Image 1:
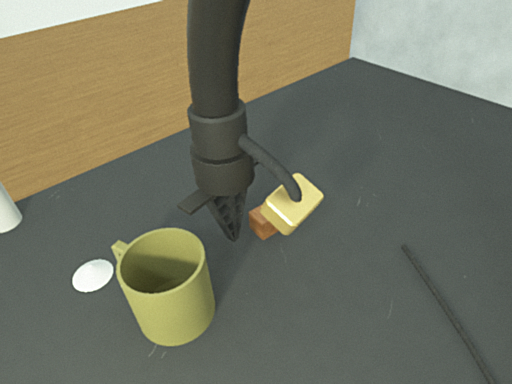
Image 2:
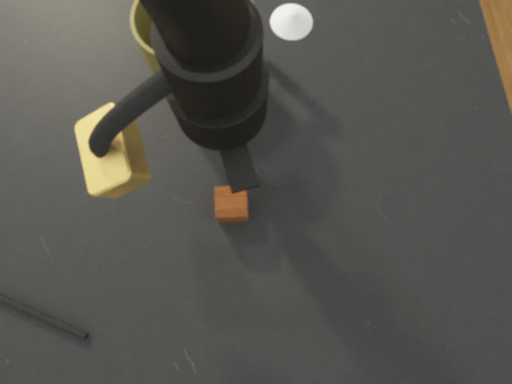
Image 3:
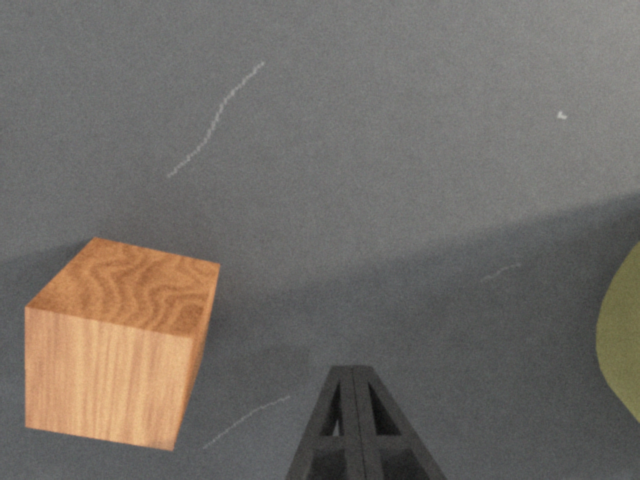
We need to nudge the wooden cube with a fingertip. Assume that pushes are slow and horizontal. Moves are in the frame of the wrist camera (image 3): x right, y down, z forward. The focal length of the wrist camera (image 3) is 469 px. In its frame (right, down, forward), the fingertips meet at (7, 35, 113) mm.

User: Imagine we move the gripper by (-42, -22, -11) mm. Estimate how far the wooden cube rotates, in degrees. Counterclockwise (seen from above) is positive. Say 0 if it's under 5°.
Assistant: 36
